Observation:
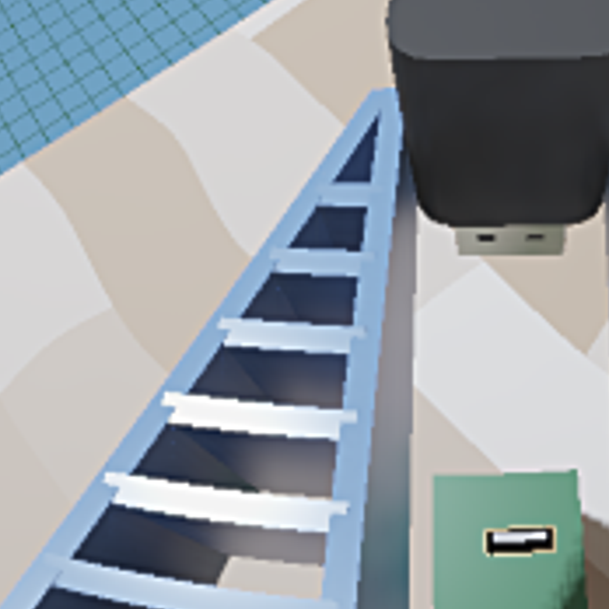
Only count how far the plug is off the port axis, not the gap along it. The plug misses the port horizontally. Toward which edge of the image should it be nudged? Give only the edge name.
right
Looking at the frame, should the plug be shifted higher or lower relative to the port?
Lower
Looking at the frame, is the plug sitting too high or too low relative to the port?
Too high
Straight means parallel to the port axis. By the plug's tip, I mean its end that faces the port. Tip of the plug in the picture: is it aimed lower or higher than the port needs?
higher
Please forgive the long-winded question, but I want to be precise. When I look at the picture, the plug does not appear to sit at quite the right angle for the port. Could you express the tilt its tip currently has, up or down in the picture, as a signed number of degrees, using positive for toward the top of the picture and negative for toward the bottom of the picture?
+2°
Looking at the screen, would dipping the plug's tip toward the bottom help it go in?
Yes
